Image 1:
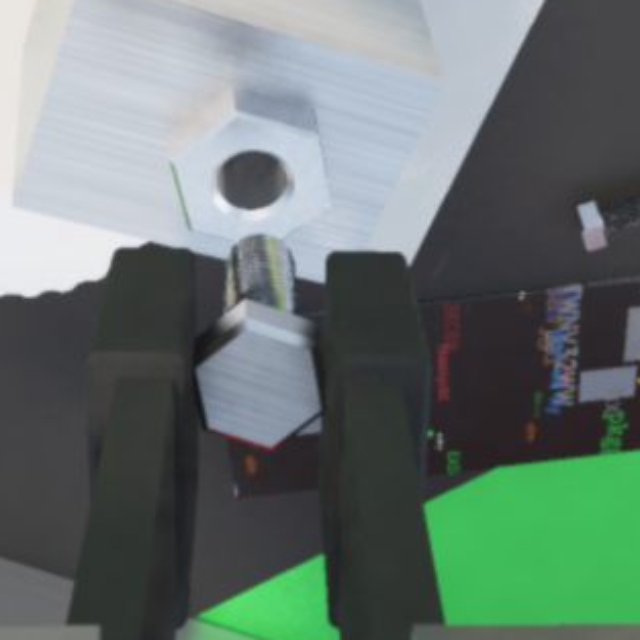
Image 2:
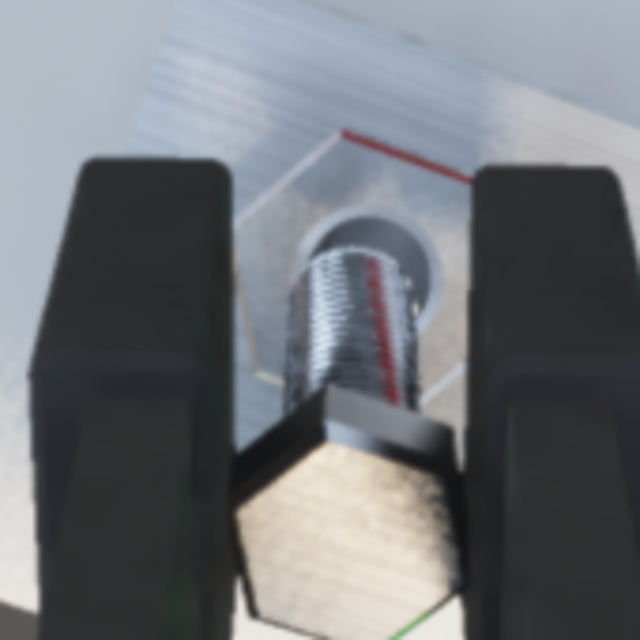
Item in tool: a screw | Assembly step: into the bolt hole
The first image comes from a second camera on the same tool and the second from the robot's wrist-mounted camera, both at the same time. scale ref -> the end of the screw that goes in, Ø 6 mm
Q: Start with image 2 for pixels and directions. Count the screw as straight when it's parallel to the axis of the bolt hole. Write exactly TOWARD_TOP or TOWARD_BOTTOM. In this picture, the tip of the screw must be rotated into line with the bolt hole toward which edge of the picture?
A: TOWARD_BOTTOM

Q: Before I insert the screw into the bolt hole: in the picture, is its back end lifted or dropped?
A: Dropped

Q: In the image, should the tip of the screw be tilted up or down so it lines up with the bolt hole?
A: down

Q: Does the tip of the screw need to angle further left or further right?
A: Further right

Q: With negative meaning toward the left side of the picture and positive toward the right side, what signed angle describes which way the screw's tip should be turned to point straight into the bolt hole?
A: +4°

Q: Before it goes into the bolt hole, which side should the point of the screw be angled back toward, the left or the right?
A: It should be angled back toward the right.
